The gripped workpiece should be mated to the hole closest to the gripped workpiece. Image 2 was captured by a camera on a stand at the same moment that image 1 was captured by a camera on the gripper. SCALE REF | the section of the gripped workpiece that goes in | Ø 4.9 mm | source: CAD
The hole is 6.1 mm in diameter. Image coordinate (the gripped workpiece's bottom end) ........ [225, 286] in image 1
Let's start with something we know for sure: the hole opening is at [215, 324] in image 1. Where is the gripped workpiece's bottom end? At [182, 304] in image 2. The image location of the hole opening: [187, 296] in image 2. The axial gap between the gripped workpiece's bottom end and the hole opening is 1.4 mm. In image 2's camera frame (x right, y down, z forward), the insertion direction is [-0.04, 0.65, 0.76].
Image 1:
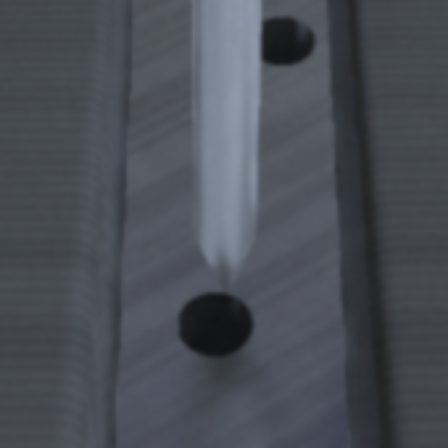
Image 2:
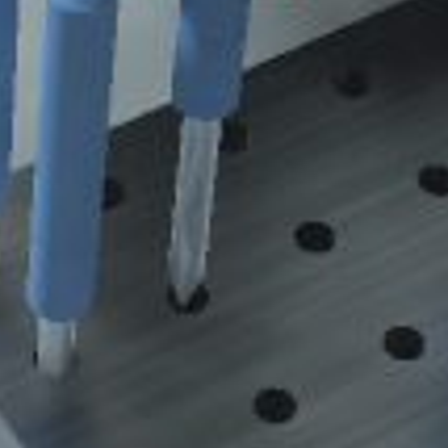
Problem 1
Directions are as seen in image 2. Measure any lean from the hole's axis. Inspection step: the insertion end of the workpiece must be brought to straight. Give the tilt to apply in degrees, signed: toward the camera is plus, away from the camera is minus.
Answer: -3.0°
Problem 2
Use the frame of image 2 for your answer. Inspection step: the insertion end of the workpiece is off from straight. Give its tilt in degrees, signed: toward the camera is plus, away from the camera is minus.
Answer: 3.0°
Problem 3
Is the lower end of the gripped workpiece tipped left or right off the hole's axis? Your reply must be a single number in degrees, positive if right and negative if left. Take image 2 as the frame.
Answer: 0.7
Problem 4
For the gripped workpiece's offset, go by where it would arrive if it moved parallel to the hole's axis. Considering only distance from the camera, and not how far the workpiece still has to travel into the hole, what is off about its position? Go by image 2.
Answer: It is too close to the camera
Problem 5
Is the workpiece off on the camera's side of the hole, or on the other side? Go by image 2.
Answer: the camera's side
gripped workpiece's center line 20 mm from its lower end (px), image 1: [225, 126]
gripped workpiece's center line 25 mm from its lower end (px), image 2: [195, 182]
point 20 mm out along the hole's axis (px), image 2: [199, 205]
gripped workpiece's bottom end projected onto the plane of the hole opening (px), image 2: [181, 310]
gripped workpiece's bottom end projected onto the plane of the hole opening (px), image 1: [225, 297]
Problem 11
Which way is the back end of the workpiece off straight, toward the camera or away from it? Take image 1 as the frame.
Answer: Toward the camera, by 3.1°.
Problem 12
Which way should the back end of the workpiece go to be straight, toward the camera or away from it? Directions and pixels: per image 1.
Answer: Away from the camera, by 3.1°.
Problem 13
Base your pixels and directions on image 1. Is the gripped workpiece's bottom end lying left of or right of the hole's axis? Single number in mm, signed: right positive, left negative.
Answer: 0.8
